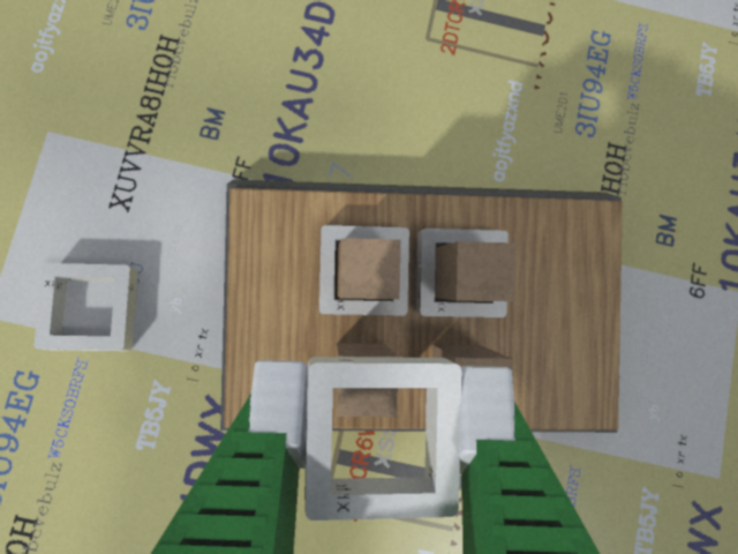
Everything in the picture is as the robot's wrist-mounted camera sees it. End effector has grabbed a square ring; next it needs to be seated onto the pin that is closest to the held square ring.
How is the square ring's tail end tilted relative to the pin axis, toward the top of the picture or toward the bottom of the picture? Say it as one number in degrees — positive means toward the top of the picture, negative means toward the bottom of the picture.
0
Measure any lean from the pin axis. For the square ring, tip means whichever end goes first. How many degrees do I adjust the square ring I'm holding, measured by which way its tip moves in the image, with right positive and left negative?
3°
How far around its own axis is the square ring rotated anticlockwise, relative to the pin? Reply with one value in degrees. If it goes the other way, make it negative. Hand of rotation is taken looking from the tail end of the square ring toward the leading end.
0
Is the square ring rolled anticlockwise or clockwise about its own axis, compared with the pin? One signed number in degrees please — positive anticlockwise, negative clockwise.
0
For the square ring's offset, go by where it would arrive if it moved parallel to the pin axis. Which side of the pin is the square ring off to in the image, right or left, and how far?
Left, 1 mm
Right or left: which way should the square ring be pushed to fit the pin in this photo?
It should be pushed to the right.
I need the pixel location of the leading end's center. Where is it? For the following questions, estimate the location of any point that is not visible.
[377, 428]
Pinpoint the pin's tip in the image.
[367, 386]
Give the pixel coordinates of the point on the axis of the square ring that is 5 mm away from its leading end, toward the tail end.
[381, 435]
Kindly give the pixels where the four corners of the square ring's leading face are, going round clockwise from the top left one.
[307, 356], [448, 357], [445, 498], [304, 501]
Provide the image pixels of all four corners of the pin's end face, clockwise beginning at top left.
[338, 356], [398, 357], [397, 416], [337, 416]
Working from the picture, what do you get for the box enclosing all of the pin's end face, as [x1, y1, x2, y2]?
[337, 356, 398, 416]
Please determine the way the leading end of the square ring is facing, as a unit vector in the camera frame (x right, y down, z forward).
[-0.12, 0.01, 0.99]
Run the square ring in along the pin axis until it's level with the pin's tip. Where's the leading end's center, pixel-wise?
[363, 387]
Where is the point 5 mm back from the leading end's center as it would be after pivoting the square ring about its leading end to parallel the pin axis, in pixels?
[380, 435]
